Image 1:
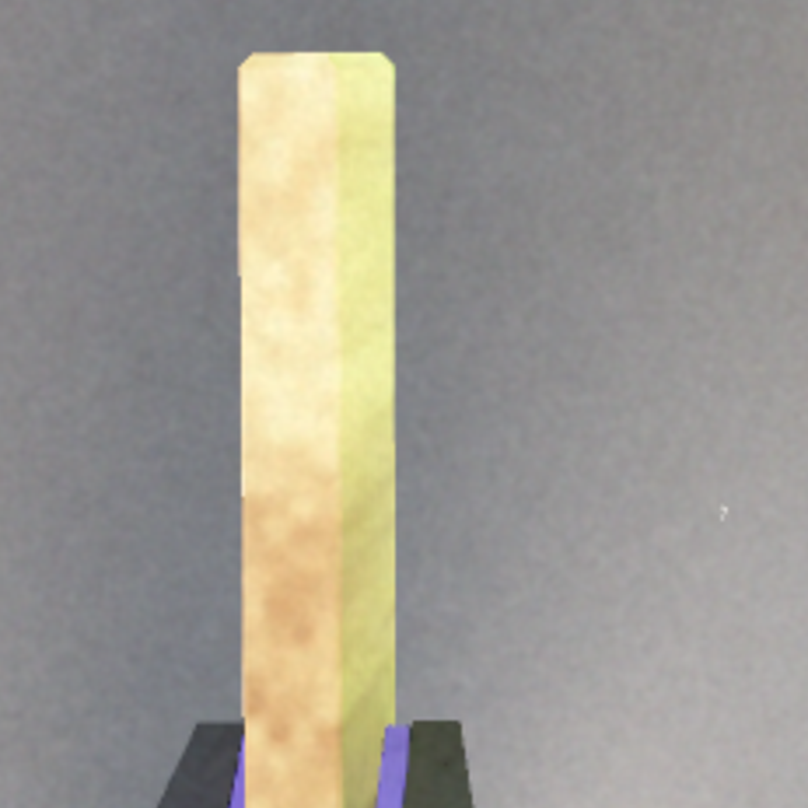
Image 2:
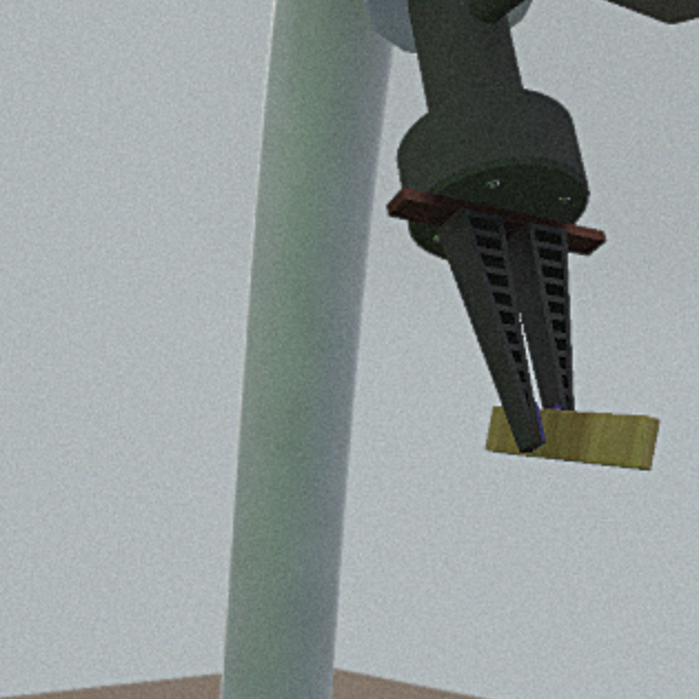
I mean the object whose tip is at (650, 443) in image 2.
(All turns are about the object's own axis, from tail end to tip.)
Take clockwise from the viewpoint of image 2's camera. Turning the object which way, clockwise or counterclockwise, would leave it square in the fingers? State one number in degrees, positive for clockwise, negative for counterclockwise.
-7
